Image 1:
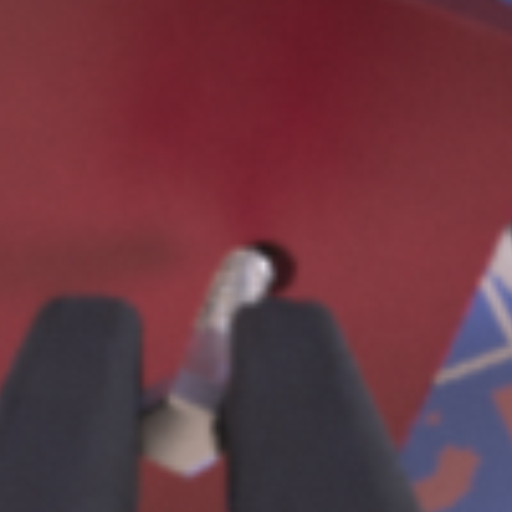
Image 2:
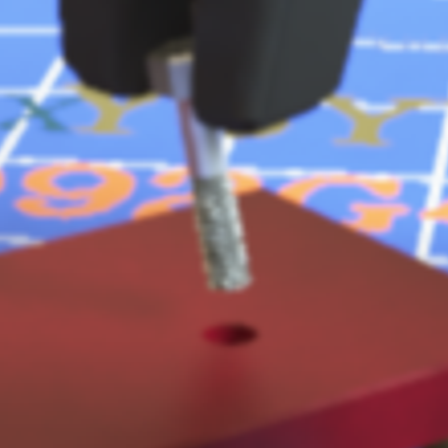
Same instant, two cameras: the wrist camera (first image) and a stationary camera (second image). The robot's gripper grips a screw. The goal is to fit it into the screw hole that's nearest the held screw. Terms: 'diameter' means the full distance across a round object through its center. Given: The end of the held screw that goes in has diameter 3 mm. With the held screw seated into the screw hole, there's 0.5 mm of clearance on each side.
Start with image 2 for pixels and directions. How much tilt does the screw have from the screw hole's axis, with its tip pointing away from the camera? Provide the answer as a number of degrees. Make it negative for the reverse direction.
-1

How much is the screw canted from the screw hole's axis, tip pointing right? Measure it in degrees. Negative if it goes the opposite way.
10

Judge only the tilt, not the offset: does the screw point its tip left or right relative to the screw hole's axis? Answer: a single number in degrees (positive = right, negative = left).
10

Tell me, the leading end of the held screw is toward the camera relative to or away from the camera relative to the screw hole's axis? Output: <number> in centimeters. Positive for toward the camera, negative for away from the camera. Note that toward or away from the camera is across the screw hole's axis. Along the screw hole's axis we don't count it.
-0.2

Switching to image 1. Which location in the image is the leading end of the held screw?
[245, 270]

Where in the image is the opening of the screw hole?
[265, 268]

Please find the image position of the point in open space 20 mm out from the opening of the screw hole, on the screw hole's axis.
[244, 442]

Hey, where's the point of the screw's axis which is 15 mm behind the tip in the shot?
[186, 414]

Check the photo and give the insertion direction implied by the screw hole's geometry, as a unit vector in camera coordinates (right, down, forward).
[0.08, -0.41, 0.91]

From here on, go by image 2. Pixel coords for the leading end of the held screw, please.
[229, 284]

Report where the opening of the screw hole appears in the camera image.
[230, 334]

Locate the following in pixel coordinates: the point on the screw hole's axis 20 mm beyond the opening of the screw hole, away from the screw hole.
[230, 56]

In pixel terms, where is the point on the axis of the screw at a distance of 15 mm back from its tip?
[191, 78]

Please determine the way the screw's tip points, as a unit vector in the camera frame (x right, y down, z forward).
[0.17, 0.95, 0.27]

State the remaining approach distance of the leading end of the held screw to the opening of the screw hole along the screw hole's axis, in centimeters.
0.3 cm

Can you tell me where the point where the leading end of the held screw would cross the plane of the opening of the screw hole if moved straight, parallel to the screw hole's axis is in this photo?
[229, 324]

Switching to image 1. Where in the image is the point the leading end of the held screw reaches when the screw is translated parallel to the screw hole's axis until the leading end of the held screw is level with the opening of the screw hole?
[248, 247]

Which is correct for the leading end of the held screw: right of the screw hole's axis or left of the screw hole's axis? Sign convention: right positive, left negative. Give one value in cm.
-0.1

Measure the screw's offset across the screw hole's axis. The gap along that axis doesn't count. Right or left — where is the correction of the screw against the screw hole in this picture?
Right
